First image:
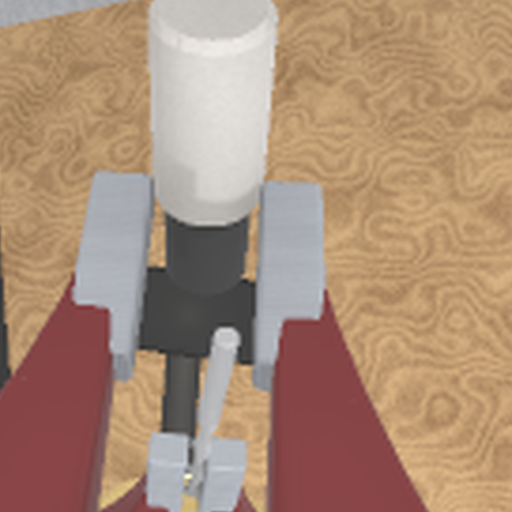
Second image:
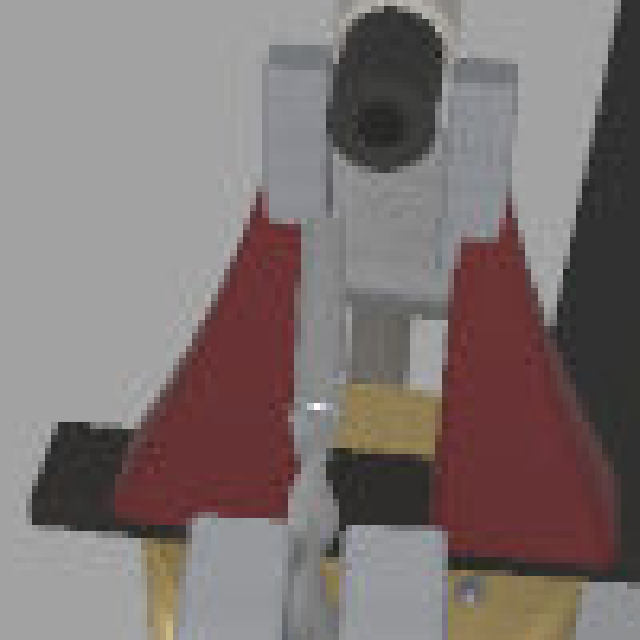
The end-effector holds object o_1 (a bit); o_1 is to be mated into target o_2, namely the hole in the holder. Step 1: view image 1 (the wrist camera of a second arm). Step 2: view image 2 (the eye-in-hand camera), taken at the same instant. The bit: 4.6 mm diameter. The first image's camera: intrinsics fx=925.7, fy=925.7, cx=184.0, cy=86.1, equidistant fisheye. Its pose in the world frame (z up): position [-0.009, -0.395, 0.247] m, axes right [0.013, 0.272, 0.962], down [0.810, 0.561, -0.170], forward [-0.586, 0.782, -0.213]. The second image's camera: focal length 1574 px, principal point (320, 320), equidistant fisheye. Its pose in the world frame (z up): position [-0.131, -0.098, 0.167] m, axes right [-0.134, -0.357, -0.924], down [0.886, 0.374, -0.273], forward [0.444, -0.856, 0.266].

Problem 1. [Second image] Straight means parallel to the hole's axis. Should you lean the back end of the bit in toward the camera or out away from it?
toward

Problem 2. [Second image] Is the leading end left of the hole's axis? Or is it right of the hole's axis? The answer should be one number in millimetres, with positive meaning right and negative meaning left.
-4.2

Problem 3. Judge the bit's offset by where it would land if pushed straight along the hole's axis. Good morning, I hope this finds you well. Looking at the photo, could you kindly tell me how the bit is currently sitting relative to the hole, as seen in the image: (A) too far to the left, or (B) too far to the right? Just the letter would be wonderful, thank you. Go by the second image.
A

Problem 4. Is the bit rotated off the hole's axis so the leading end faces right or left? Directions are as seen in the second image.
left

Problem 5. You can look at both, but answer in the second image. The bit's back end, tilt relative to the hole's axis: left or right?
right
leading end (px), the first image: (227, 335)
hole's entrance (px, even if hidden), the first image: (205, 262)
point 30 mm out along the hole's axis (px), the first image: (202, 359)
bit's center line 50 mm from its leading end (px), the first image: (197, 463)
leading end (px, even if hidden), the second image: (324, 226)
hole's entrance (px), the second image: (381, 124)
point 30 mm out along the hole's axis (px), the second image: (356, 279)
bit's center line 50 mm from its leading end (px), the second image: (310, 602)
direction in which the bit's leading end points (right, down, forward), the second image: [0.02, -0.66, 0.75]
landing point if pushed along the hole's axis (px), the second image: (345, 123)
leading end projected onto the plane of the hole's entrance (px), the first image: (232, 264)
